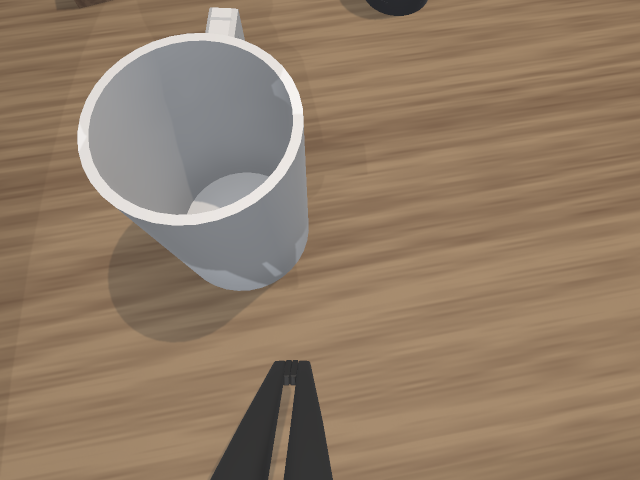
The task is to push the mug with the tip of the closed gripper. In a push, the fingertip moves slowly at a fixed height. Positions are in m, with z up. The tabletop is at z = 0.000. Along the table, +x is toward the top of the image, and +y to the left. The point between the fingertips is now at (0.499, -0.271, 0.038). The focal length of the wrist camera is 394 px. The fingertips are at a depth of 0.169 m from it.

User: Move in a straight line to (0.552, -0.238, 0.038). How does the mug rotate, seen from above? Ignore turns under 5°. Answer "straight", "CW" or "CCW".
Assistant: CW
